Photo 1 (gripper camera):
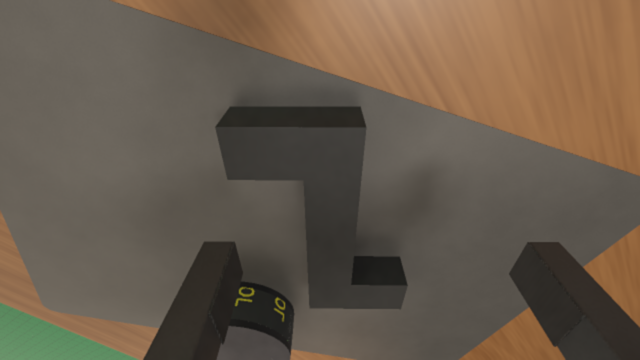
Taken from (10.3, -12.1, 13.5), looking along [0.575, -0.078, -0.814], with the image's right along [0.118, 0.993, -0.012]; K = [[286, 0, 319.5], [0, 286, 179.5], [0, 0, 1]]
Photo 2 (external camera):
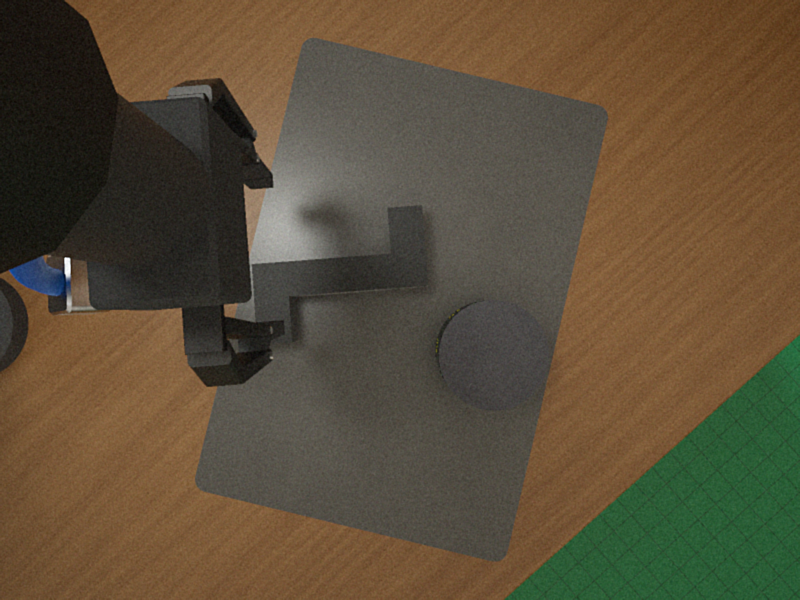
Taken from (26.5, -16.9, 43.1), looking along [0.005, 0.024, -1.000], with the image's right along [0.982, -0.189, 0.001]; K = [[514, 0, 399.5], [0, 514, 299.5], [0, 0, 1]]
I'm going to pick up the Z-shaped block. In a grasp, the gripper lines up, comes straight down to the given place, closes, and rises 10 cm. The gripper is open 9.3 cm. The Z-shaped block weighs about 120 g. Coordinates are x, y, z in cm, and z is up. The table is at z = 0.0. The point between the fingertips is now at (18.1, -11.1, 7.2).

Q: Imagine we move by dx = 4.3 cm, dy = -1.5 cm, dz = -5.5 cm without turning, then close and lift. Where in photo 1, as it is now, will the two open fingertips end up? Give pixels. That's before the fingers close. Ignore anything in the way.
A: (257, 232) and (418, 232)

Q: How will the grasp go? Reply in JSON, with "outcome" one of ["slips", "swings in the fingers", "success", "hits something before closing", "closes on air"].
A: {"outcome": "success"}

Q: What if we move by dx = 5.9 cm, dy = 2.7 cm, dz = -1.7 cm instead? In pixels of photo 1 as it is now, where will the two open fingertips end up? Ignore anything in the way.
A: (332, 304) and (522, 305)

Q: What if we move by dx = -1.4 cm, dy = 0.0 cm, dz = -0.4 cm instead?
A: (230, 218) and (522, 218)

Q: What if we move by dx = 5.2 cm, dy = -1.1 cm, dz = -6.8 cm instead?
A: (270, 227) and (417, 227)

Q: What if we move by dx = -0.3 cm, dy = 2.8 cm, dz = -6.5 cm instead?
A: (322, 148) and (507, 147)

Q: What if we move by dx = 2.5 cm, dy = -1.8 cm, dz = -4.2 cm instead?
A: (238, 227) and (420, 227)

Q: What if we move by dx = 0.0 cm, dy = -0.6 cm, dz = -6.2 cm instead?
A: (257, 162) and (438, 162)

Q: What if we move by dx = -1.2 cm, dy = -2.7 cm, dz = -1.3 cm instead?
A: (166, 212) and (426, 212)

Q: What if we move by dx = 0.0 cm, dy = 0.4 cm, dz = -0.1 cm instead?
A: (250, 255) and (527, 256)
